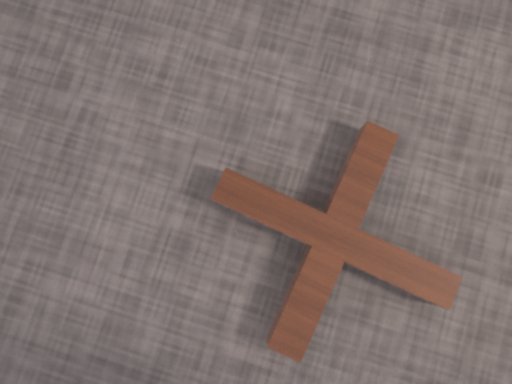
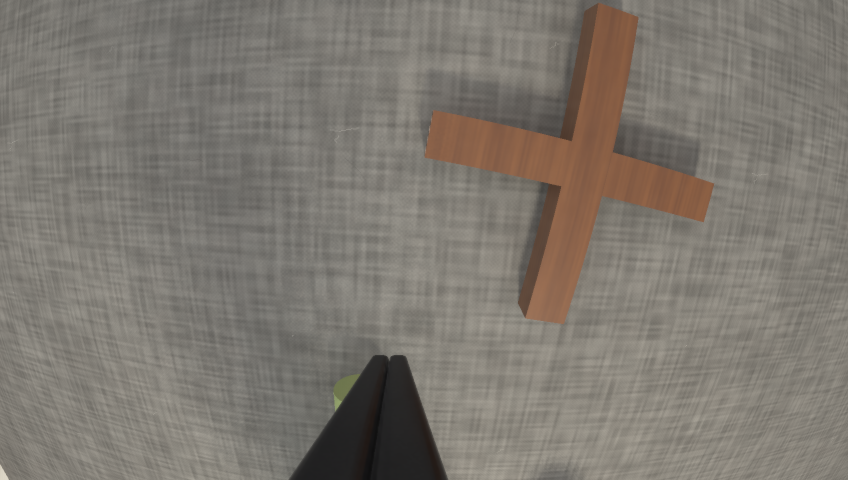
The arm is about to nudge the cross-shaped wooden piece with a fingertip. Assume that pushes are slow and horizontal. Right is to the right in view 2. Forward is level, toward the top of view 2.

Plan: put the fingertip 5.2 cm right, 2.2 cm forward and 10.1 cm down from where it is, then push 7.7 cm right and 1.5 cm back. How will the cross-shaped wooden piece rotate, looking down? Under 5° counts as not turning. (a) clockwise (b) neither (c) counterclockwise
c
